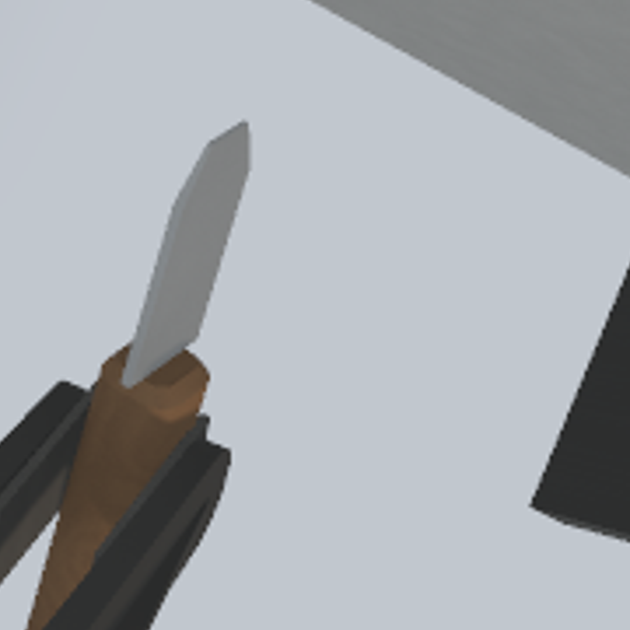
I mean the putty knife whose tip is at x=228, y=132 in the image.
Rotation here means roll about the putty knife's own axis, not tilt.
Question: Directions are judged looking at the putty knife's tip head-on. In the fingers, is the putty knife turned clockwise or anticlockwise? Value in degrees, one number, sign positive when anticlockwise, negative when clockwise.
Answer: -11

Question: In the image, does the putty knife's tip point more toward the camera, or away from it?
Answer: toward

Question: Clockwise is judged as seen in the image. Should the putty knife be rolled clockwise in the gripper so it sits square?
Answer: no

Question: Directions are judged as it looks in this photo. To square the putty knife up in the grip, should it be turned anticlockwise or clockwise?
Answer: anticlockwise

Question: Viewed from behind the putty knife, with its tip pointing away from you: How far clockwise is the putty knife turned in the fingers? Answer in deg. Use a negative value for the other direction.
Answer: -11
